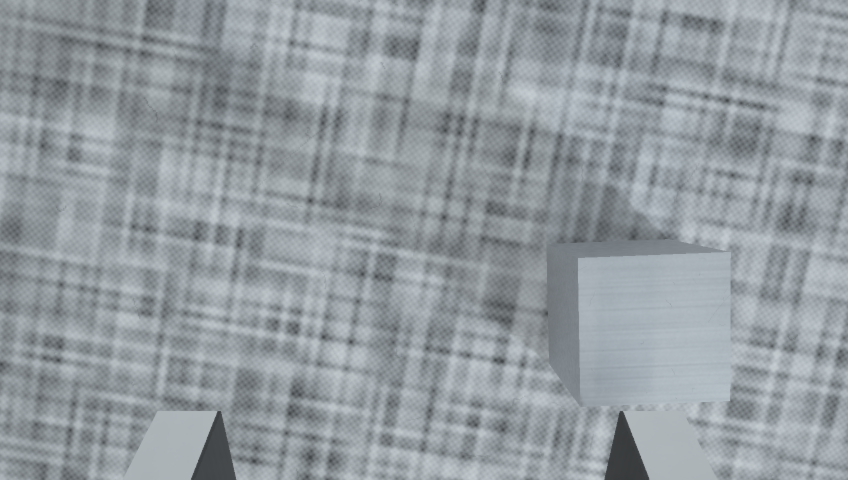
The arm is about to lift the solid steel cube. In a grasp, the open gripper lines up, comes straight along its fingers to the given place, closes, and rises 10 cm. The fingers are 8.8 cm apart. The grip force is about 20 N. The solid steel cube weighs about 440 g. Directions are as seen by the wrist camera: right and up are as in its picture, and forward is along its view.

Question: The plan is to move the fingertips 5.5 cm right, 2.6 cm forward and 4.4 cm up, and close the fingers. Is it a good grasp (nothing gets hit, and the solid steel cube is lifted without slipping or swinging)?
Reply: Yes

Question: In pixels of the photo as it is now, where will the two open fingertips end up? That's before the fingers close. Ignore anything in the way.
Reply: [462, 251] and [783, 251]

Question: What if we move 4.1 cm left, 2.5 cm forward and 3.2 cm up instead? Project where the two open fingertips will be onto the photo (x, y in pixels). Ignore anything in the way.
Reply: [106, 296] and [431, 296]

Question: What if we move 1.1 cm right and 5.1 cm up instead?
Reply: [275, 226] and [657, 226]

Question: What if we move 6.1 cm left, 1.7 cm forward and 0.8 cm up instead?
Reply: [13, 394] and [354, 394]
